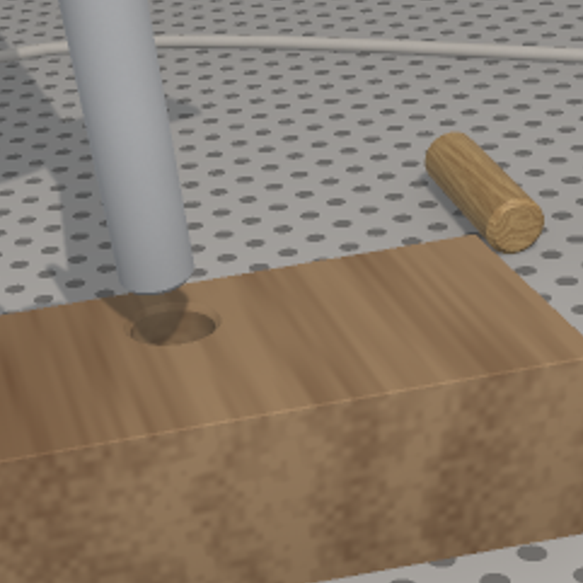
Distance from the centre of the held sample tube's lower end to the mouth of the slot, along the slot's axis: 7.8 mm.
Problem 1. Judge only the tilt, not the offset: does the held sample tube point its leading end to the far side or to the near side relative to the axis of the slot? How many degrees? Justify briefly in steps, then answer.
Leading end at (157, 276)
30 mm back along its center line: (126, 122)
If it were straight, that would be at (143, 112)
The difference has a component of 6.3 px to the near side
At about 1.89 px/mm, that's 6.3 / 1.89 = 3.3 mm
Its top leans asin(3.3 / 30) = 6° that way, so its leading end points to the far side
Answer: far side, 6°
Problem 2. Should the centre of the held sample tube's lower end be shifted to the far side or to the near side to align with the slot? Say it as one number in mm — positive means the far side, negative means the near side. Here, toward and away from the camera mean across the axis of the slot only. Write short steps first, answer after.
Leading end at (157, 276), slot at (172, 323)
Gap along the axis ≈ 7.8 mm
Pushed straight in, it lands at (160, 316)
Its miss has a component of 8.1 px to the far side
Scale that way ≈ 2.37 px/mm
Offset = 8.1 / 2.37 = 3.4 mm
Answer: -3.4
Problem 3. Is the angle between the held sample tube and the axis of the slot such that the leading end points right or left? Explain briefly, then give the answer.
Leading end at (157, 276)
30 mm back along its center line: (126, 122)
If it were straight, that would be at (143, 112)
The difference has a component of 17.4 px left
At about 5.94 px/mm, that's 17.4 / 5.94 = 2.9 mm
Its top leans asin(2.9 / 30) = 6° that way, so its leading end points right
Answer: right
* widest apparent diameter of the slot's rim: 85 px
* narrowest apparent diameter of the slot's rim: 37 px
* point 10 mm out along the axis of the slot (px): (168, 272)
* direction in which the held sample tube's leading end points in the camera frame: [0.22, 0.74, 0.64]
